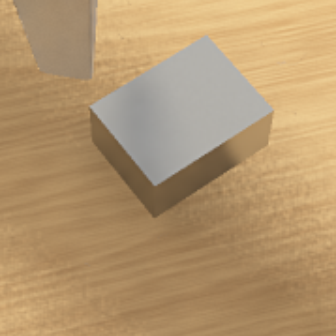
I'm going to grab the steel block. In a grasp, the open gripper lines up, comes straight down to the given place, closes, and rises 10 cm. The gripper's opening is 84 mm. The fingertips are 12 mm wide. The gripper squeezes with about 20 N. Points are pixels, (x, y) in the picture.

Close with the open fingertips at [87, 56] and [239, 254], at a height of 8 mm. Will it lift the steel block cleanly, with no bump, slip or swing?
Yes.
